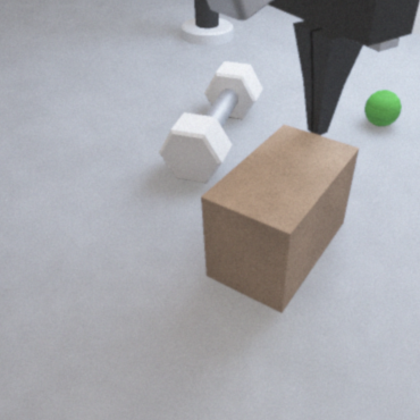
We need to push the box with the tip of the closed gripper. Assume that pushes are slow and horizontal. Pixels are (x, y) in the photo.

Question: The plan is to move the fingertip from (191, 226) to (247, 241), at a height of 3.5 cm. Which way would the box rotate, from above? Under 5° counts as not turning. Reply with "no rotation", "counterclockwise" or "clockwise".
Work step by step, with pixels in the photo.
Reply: In the photo, it goes mostly right.
The center of mass is at (282, 211). Projected to the push's height, it's at (282, 218).
The push's line passes below the center of mass.
Pushing right, below the center of mass, turns it counterclockwise.
Answer: counterclockwise
